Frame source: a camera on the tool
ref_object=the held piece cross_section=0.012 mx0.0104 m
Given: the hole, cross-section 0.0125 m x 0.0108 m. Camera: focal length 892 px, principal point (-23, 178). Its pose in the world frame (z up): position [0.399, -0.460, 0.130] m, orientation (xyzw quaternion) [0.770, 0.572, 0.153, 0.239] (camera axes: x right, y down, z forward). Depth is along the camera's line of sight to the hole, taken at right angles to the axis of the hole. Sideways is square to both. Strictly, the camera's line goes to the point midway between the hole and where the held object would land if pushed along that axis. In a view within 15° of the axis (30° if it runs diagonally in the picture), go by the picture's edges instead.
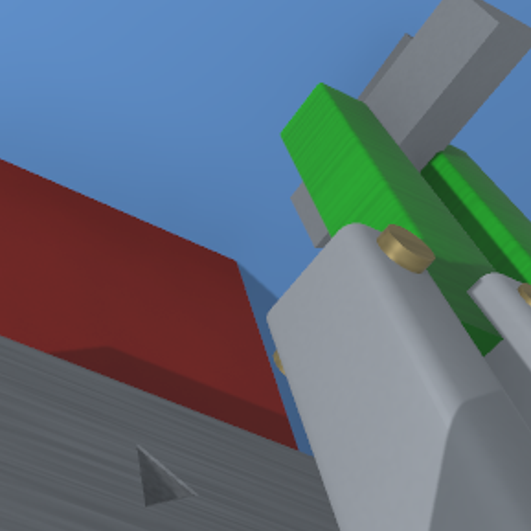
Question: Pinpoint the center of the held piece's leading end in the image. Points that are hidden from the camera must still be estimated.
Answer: (322, 229)
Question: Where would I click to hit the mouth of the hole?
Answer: (160, 480)
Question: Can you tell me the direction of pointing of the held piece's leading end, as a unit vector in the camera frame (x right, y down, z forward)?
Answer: [-0.40, 0.76, 0.51]
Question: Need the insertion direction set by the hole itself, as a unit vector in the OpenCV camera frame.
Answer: [-0.43, 0.75, 0.50]
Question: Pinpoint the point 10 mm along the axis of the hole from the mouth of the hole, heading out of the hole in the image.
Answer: (191, 447)
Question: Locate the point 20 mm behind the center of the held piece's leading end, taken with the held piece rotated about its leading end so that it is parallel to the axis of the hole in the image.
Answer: (417, 120)
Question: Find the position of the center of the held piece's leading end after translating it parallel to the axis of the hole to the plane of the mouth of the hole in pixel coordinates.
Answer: (116, 464)
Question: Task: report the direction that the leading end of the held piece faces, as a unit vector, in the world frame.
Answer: [0.76, -0.65, 0.00]
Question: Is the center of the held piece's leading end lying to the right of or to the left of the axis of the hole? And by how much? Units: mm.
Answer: Left, 7 mm
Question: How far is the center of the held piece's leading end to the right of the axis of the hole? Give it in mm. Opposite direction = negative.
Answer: -7
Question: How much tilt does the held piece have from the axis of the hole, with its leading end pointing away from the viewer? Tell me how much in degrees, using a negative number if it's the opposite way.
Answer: 2
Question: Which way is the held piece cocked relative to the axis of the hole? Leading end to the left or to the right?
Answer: Right
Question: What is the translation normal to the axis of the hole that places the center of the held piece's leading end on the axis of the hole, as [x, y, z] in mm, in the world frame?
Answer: [6.0, 6.4, 0.0]
